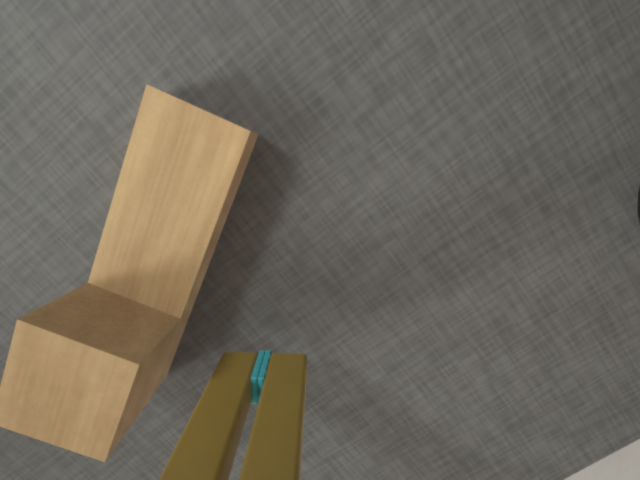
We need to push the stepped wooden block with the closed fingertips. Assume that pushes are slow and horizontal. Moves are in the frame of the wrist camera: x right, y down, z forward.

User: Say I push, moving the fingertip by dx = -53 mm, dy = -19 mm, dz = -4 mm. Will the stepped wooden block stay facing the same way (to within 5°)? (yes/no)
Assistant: no
